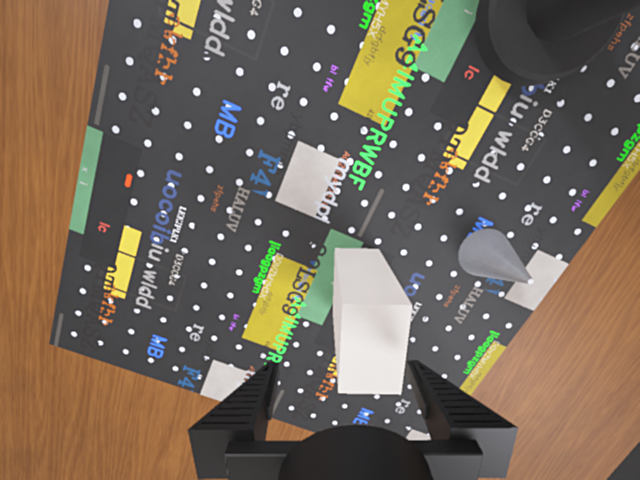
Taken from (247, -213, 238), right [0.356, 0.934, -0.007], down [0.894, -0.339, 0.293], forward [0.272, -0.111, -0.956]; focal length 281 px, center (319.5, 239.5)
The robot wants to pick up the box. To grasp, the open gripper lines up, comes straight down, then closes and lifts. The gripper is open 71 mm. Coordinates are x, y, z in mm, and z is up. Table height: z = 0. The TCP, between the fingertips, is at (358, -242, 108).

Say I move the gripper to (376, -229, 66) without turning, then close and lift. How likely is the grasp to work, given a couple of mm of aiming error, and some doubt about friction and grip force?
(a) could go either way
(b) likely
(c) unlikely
b

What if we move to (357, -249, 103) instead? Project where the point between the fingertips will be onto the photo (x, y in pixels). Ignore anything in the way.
(331, 361)

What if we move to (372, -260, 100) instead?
(321, 383)

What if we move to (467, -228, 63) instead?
(400, 425)
